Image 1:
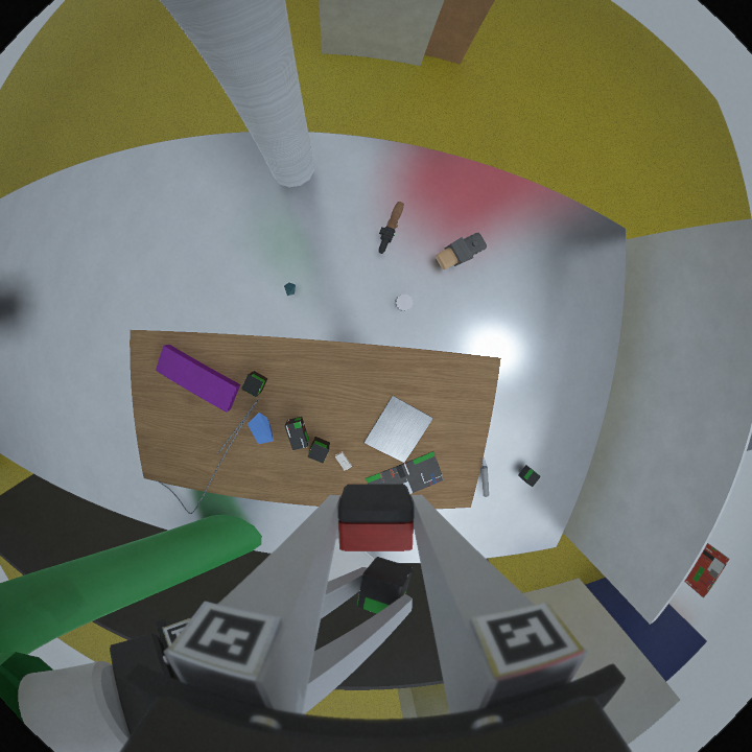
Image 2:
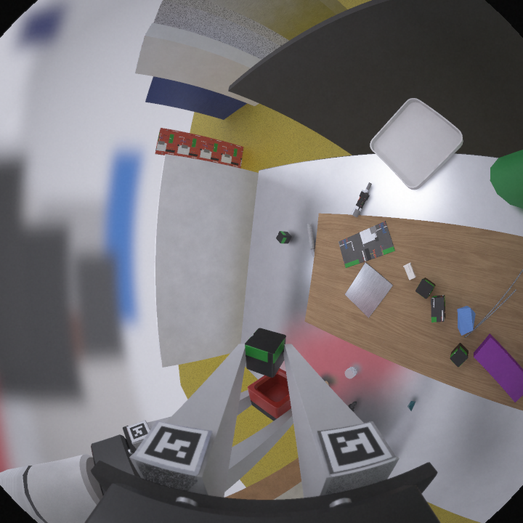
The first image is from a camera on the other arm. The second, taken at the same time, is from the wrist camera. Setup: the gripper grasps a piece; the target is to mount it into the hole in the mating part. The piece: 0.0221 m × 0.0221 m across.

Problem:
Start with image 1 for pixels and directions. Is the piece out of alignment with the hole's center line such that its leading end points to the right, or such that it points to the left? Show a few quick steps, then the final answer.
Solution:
Leading end at (388, 570)
20 mm back along its center line: (382, 597)
If it were straight, that would be at (388, 597)
The difference has a component of 5.6 px to the left
At about 1.79 px/mm, that's 5.6 / 1.79 = 3.1 mm
Its rear end leans asin(3.1 / 20) = 9° that way, so its leading end points to the right
=> right
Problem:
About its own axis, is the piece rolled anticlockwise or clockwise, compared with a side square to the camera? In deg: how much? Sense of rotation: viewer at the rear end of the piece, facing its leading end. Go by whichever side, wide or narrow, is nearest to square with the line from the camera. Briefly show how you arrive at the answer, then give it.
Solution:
Across its leading end, its midline runs from (369, 564) to (408, 576)
Square to the camera, that would run from (368, 566) to (409, 574)
So it's rolled about 12° anticlockwise
=> anticlockwise, 12°
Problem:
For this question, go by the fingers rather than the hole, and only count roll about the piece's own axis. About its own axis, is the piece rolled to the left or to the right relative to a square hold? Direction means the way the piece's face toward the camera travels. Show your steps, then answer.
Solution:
Across its leading end, its midline runs from (369, 564) to (408, 576)
Square in the fingers, that would run from (374, 561) to (404, 580)
So it's rolled about 26° to the right
=> right
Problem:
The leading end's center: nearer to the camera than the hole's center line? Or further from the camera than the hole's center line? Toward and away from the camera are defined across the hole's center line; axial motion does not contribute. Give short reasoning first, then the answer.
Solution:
Image 1: leading end at (388, 570), hole at (375, 535)
Image 2: leading end at (265, 363), hole at (276, 385)
Let g be the gap along the axis, d the offset away from image 1's camera, and s the offset to the right in image 1
s ≈ 6.9 mm
In image 1 it looks 20.1 mm out along the axis: 0.88 g - 0.47 d + 0.01 s = 20.1
In image 2 it looks 17.7 mm out along the axis: 0.7 g + 0.48 d + 0.53 s = 17.7
Solving: g = 21.6 mm, d = -2.2 mm
=> nearer
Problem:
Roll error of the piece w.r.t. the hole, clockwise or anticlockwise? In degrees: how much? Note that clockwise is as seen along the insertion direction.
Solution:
anticlockwise, 21°
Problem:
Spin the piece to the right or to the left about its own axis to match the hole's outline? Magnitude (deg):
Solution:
right, 21°
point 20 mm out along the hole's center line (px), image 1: (375, 566)
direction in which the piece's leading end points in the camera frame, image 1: [0.16, -0.99, 0.02]
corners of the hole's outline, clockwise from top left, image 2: (255, 386), (276, 371), (298, 383), (277, 401)
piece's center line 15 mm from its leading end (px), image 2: (265, 349)
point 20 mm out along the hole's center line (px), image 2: (274, 367)
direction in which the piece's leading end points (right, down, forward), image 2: [0.01, 0.95, 0.32]
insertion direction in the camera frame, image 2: [0.12, 0.97, 0.21]
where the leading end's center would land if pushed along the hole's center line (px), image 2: (268, 383)
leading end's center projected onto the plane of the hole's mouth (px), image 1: (389, 537)
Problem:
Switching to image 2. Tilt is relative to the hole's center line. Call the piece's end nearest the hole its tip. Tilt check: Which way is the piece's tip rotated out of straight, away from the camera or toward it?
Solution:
The tip is rotated 7° away from the camera.
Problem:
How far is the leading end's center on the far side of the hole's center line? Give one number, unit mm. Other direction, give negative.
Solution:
3.9
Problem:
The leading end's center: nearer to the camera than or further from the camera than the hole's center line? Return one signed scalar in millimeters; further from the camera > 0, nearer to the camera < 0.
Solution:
3.9
